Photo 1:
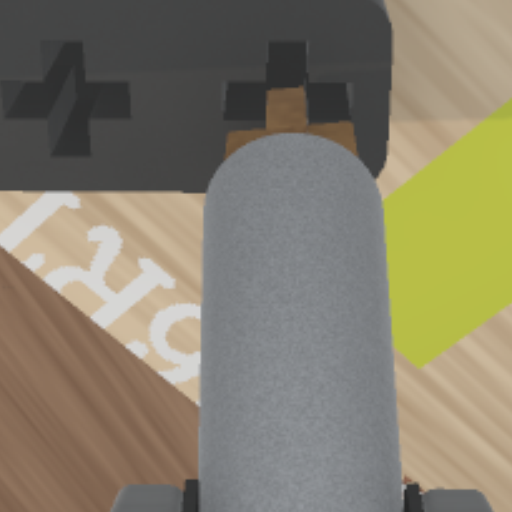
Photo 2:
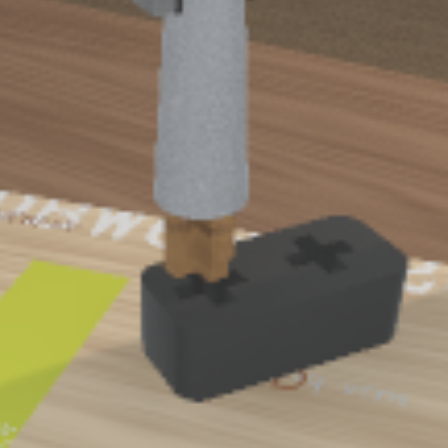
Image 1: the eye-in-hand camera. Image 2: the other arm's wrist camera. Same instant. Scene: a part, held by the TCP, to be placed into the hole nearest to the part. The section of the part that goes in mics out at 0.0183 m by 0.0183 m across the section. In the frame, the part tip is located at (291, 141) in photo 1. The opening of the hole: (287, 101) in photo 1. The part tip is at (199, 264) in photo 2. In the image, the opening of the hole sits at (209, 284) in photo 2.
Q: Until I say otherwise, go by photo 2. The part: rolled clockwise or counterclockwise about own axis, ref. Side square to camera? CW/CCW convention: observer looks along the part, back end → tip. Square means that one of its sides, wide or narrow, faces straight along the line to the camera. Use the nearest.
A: counterclockwise

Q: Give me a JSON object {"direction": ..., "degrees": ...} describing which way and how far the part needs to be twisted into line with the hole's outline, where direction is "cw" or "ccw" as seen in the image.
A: {"direction": "cw", "degrees": 6}

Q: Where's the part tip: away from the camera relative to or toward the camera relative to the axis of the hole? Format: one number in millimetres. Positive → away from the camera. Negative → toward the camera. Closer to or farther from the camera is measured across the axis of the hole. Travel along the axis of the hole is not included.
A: 3.9

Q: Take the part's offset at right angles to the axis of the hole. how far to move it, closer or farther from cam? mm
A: closer, 3.9 mm

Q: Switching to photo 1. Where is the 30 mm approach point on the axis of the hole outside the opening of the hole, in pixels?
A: (289, 211)

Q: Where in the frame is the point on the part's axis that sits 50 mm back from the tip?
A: (297, 386)

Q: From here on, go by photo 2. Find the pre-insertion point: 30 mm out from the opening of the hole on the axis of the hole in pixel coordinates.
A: (212, 179)

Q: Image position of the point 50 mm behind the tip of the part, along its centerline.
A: (203, 76)

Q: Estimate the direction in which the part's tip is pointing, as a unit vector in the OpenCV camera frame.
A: [0.06, 0.75, 0.65]

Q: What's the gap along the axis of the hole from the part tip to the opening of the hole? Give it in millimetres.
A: 3.7 mm

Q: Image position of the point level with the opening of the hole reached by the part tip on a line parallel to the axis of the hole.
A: (199, 276)

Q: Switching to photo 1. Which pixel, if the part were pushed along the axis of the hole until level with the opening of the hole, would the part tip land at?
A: (291, 129)
